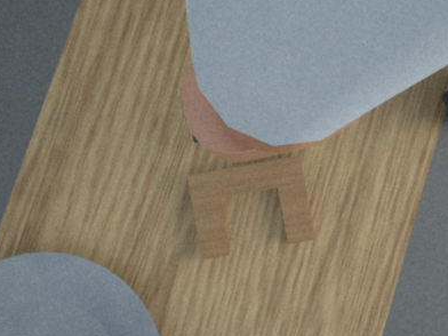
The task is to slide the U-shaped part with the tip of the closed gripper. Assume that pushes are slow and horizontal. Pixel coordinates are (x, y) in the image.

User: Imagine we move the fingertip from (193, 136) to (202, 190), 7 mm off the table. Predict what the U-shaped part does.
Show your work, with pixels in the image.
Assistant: In the image, it goes mostly down.
The center of mass is at (249, 199).
The push's line passes left of the center of mass.
Pushing down, left of the center of mass, turns it counterclockwise.
Answer: It slides, and turns counterclockwise by about 15° (seen from above).
